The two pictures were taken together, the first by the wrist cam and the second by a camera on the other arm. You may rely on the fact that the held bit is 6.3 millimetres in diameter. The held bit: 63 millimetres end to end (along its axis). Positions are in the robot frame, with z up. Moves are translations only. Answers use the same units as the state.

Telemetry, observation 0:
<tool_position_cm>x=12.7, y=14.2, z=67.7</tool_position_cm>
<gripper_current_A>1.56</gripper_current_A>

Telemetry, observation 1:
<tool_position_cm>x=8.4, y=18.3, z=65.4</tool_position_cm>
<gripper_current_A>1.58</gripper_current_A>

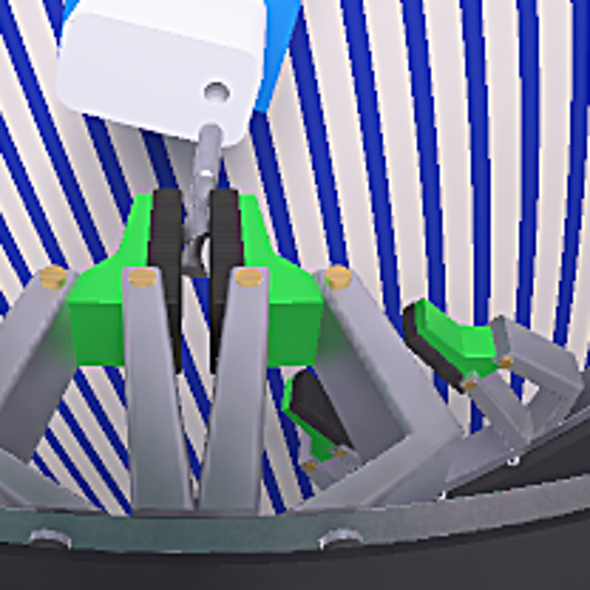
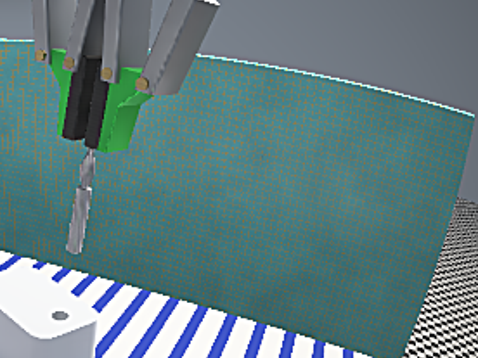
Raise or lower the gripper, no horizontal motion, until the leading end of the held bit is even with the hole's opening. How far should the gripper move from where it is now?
x=0.0, y=0.0, z=-3.0
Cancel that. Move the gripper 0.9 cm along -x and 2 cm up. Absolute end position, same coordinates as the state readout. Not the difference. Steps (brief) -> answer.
Now at x=8.4, y=18.3, z=65.4
Move by x=-0.9, y=0.0, z=2.0
x: 8.4 - 0.9 = 7.5
y: 18.3 + 0.0 = 18.3
z: 65.4 + 2.0 = 67.4
So: x=7.5, y=18.3, z=67.4
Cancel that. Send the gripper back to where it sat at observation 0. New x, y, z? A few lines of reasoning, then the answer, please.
Now at x=8.4, y=18.3, z=65.4
Move by x=4.3, y=-4.1, z=2.3
x: 8.4 + 4.3 = 12.7
y: 18.3 - 4.1 = 14.2
z: 65.4 + 2.3 = 67.7
So: x=12.7, y=14.2, z=67.7
